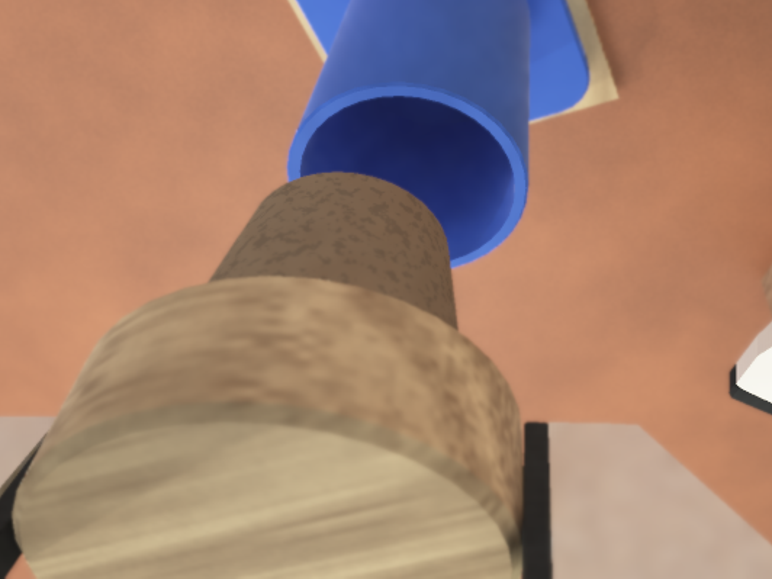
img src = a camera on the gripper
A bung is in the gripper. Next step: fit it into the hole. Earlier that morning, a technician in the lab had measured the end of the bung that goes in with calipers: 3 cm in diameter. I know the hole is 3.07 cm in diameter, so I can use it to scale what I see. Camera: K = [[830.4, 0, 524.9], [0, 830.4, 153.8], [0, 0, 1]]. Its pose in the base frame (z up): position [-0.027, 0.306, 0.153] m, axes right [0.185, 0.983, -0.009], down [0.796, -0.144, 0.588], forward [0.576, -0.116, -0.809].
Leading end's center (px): (349, 251)
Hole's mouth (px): (408, 186)
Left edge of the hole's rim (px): (300, 163)
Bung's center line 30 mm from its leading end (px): (297, 469)
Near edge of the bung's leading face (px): (365, 175)
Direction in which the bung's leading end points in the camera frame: [-0.01, -0.58, 0.81]
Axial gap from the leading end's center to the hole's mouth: 18 mm
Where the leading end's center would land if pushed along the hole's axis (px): (372, 163)
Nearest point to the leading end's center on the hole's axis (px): (390, 276)
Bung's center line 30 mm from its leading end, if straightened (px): (291, 470)

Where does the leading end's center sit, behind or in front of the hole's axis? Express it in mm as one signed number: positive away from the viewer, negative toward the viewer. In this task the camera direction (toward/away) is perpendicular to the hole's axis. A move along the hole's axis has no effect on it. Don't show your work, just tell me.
-3

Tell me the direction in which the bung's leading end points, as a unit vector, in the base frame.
[0.00, -0.02, -1.00]

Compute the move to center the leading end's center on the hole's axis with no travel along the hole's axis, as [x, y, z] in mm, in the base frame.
[4.9, 3.8, 0.0]

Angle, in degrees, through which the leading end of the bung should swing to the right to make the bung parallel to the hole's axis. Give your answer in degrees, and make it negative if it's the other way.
+1

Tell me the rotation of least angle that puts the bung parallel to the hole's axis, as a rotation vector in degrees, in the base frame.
[1, 0, 0]

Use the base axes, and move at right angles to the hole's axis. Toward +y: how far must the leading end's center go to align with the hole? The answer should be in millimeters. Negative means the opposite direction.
+4
